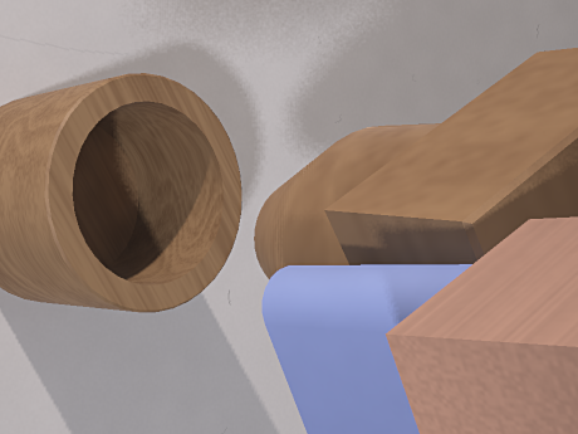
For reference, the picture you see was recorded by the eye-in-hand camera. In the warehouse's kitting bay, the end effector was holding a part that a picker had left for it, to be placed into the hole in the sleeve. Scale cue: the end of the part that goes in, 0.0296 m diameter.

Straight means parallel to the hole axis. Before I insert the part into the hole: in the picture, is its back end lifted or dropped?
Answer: Dropped
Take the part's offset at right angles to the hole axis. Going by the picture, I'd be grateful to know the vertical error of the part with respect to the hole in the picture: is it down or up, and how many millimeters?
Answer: Down, 7.1 mm
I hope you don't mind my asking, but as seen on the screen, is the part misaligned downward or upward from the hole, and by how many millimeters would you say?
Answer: Downward, 7.1 mm
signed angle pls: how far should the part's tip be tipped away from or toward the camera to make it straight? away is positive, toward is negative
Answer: -9°
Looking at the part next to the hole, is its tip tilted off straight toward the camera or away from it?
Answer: Its tip is tilted off away from the camera.
